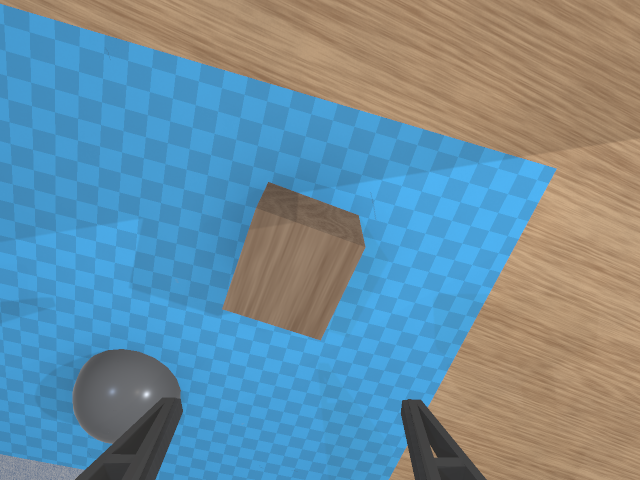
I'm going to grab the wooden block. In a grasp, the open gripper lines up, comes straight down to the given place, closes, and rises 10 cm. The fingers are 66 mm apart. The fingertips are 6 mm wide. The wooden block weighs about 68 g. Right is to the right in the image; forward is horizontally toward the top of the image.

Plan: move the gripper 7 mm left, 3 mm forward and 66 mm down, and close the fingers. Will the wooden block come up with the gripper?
No.
